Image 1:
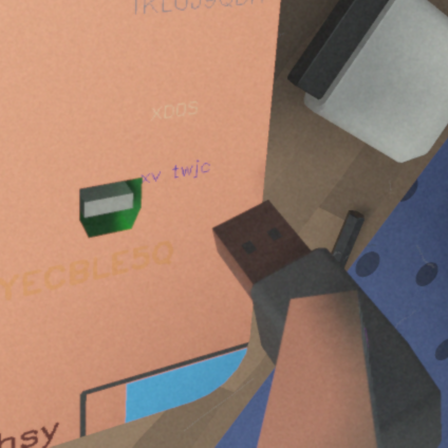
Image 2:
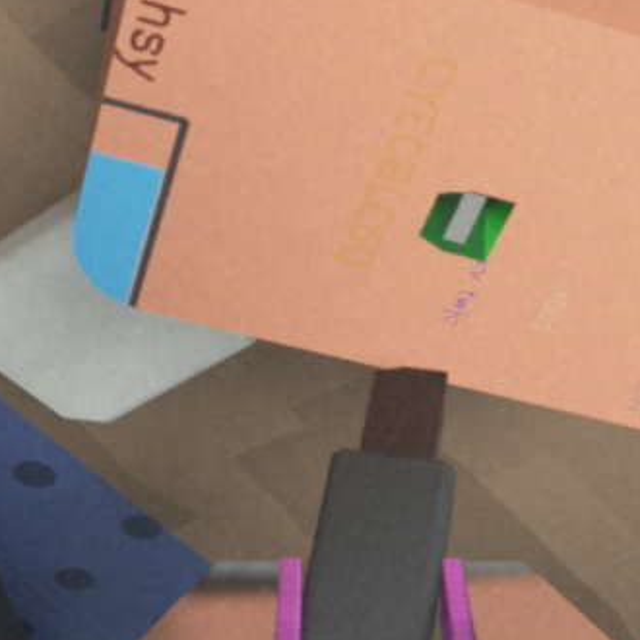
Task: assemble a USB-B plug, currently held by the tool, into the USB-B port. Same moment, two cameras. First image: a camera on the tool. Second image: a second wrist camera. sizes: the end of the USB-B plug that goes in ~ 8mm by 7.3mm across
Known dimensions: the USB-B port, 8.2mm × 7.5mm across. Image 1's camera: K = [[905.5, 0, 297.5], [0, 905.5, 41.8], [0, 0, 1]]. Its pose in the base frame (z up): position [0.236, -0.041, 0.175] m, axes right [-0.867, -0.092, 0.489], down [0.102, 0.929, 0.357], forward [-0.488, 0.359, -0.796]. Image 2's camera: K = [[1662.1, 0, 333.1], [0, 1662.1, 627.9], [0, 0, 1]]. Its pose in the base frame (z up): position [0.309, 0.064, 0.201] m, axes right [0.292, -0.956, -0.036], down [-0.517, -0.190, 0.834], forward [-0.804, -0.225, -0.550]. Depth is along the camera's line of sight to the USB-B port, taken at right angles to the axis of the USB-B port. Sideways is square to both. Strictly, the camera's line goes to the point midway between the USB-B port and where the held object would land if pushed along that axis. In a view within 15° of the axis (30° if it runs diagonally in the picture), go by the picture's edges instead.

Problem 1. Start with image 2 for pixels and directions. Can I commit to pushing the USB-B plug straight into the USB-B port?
No. Tilt the USB-B plug's tail end 7 deg right, pivoting on its tip. Roll it 17 deg clockwise, as seen from its tail end. Shift the USB-B plug 5.3 mm right and 12.8 mm to the near side. Then push it straight in.

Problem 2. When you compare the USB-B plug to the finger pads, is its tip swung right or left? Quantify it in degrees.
9 deg right
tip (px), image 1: [243, 232]
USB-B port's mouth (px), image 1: [110, 208]
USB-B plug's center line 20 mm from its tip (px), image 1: [329, 343]
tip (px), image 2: [410, 392]
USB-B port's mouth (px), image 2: [464, 224]
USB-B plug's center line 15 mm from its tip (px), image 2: [388, 510]
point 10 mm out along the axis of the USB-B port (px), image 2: [465, 298]
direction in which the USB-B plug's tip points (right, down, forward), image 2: [0.16, -0.83, 0.53]
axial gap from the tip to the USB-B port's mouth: 10.2 mm
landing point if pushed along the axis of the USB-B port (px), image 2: [411, 317]
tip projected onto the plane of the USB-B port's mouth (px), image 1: [210, 192]

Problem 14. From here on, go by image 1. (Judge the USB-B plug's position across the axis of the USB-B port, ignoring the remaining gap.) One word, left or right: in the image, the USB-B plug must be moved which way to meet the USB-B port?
left

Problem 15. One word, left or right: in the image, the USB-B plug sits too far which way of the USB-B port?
right
